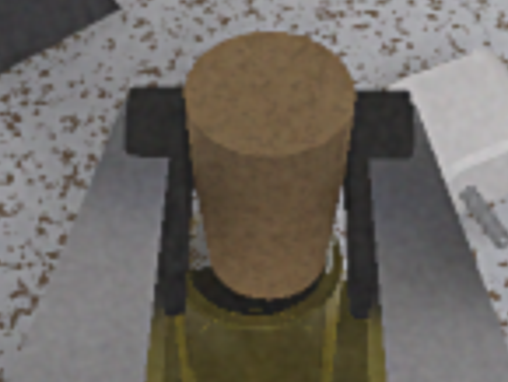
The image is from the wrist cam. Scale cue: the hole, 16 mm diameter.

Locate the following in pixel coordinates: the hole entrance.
(256, 257)

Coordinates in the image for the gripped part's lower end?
(267, 250)

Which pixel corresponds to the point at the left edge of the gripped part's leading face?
(208, 249)

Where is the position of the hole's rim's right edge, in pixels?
(326, 257)

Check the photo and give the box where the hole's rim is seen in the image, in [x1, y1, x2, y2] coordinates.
[185, 202, 326, 315]

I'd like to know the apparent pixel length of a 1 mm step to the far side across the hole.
7.1

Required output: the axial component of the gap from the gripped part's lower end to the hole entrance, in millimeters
2

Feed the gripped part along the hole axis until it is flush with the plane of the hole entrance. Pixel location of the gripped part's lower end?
(267, 260)
